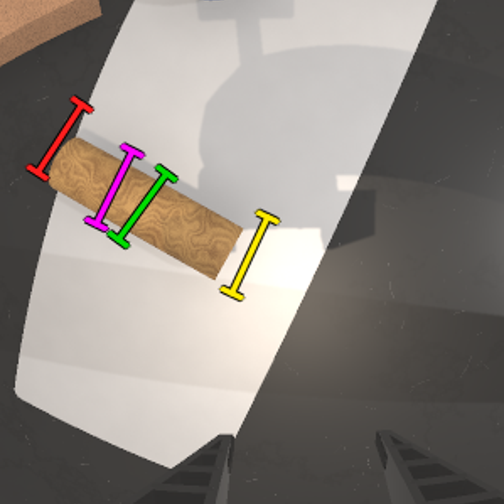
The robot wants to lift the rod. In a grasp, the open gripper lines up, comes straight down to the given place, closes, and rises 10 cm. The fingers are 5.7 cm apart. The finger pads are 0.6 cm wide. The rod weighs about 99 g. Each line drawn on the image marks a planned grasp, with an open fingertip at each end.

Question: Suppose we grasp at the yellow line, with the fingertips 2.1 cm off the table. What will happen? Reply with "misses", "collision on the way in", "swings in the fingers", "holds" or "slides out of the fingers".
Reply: misses
